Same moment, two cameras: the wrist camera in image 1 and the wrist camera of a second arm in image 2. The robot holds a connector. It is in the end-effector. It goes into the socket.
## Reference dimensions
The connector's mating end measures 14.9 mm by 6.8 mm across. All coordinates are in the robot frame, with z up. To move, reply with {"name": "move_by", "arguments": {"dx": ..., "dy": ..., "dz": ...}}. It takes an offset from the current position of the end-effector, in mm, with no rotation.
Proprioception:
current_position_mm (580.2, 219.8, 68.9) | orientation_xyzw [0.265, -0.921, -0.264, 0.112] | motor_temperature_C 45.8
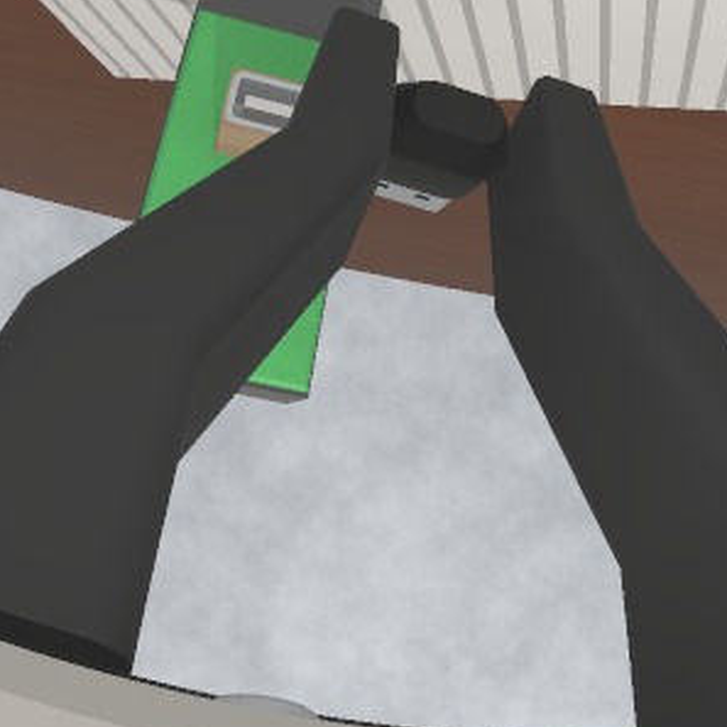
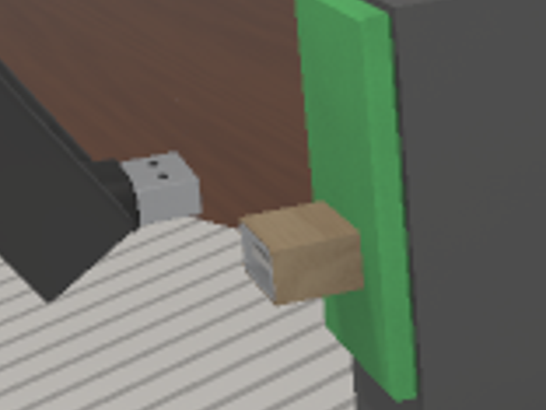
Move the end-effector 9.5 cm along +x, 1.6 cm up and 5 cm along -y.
{"name": "move_by", "arguments": {"dx": 95.0, "dy": -50.0, "dz": 16.0}}
